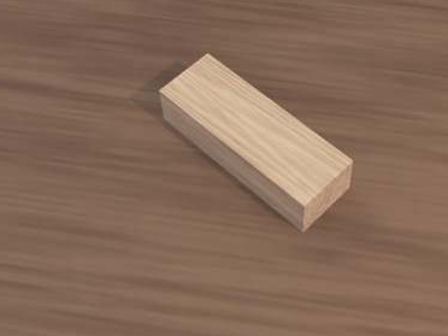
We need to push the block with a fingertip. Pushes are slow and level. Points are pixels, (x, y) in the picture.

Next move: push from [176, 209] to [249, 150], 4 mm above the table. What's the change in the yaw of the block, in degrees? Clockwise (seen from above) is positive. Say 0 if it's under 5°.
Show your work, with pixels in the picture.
In the picture, it goes mostly right.
The center of mass is at [253, 138]. Projected to the push's height, it's at [253, 147].
The push's line passes through the center of mass.
Pushing right, through the center of mass, slides it with almost no turn.
Answer: 0
